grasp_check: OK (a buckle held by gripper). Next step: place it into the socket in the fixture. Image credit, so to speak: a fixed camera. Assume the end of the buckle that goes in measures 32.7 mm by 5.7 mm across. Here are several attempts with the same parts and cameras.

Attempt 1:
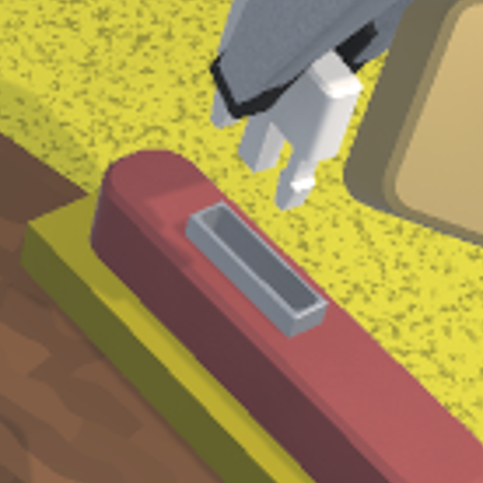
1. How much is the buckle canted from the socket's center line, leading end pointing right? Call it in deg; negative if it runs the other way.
-2.0
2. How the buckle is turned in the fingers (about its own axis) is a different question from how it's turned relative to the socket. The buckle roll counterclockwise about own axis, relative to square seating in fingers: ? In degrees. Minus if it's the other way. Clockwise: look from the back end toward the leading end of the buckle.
0.0
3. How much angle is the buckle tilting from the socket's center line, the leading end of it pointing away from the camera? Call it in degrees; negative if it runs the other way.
+1.2
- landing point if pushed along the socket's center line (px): (229, 252)
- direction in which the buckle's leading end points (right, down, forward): [-0.07, 0.63, 0.78]

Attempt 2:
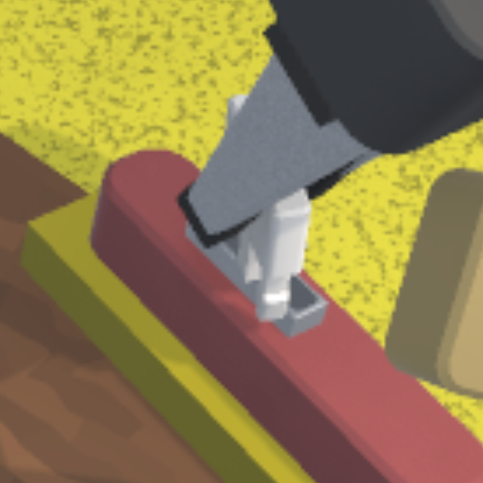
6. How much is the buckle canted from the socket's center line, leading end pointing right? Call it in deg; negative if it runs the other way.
+6.1
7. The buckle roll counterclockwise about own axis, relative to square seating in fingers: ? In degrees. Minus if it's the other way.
-24.2
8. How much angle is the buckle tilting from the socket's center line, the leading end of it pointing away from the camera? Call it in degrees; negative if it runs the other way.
+3.9
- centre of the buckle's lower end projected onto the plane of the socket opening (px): (253, 272)
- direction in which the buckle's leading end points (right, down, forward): [0.08, 0.63, 0.77]

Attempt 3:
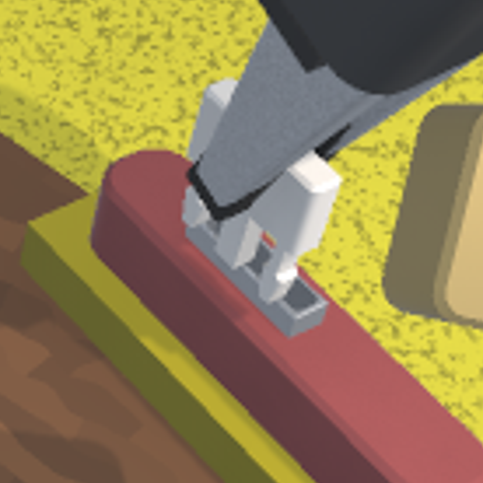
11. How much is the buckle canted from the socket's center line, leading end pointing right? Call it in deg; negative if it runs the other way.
-1.1
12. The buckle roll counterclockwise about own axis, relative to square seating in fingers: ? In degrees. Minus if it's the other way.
0.0
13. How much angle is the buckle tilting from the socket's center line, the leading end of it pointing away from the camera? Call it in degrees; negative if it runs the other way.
-0.5
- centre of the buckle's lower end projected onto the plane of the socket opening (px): (228, 272)
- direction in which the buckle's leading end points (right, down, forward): [-0.07, 0.65, 0.75]

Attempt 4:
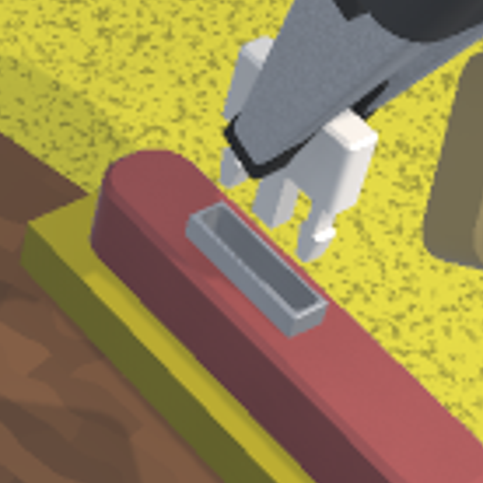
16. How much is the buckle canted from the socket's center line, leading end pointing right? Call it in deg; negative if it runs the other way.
0.0
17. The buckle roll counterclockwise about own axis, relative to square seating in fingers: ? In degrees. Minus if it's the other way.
0.0
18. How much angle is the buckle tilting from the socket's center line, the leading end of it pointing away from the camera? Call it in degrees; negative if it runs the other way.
0.0
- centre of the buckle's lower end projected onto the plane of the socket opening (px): (258, 257)
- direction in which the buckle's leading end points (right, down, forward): [-0.05, 0.65, 0.76]
